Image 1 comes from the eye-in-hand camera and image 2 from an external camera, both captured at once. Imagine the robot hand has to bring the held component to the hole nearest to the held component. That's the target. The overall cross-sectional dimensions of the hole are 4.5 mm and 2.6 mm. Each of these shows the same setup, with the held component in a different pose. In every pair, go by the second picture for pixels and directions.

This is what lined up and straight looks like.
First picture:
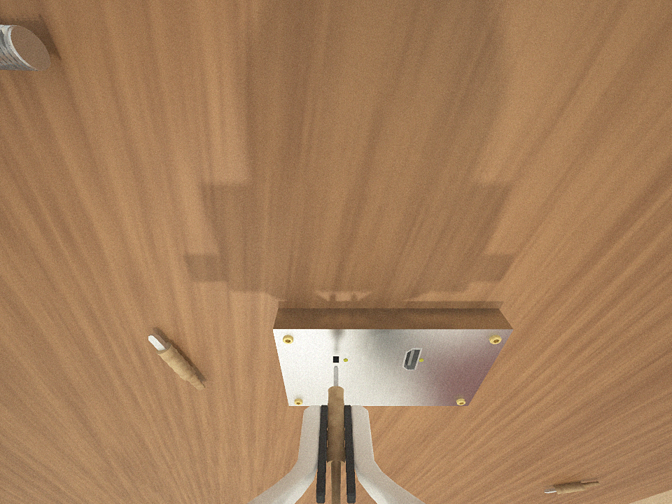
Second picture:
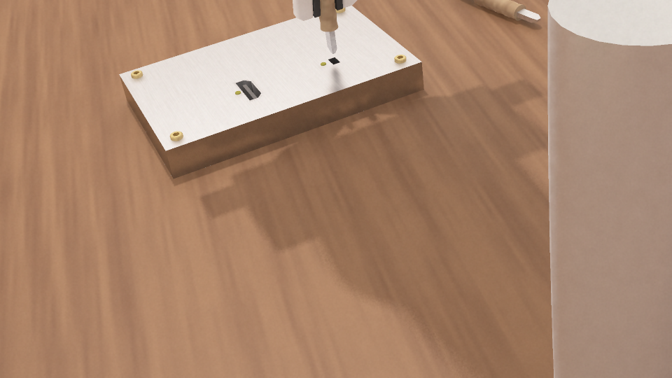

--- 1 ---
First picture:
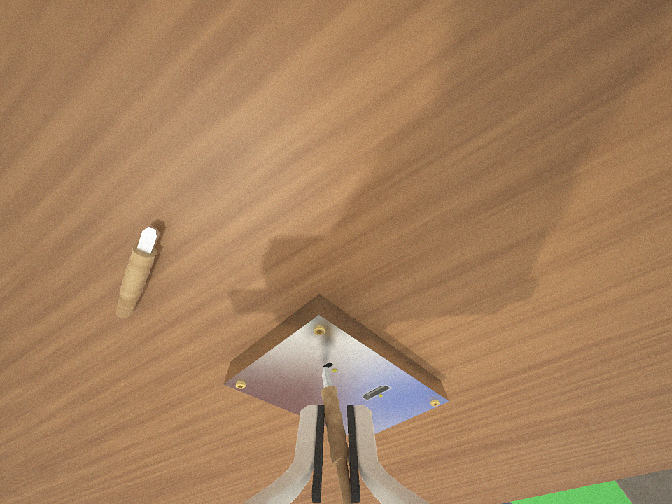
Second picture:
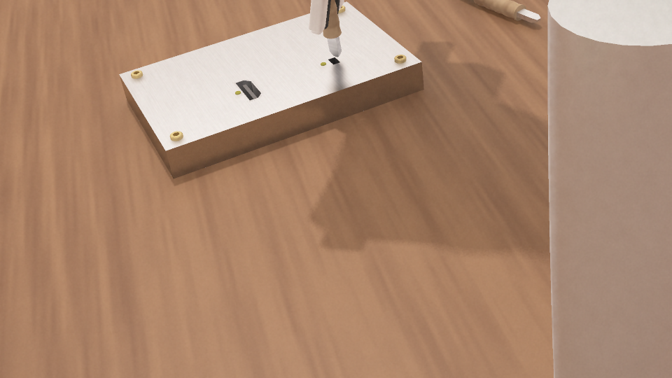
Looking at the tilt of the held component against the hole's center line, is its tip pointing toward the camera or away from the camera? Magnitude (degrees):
Away, 8°

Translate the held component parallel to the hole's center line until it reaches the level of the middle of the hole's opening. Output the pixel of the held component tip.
(337, 59)

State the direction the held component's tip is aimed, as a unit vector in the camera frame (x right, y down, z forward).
[0.15, 0.70, 0.70]
